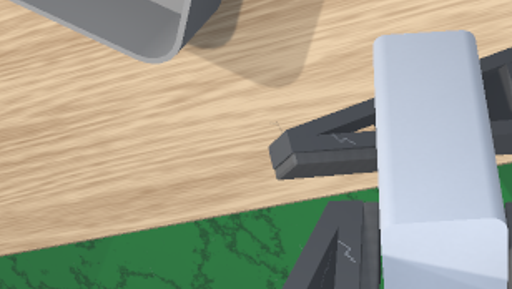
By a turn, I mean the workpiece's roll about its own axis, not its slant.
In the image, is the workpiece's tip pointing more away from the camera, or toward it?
away
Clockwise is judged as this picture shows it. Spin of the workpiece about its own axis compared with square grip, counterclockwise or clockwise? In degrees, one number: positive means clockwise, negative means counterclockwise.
-3
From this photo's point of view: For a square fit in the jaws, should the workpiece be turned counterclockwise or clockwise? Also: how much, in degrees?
3° clockwise
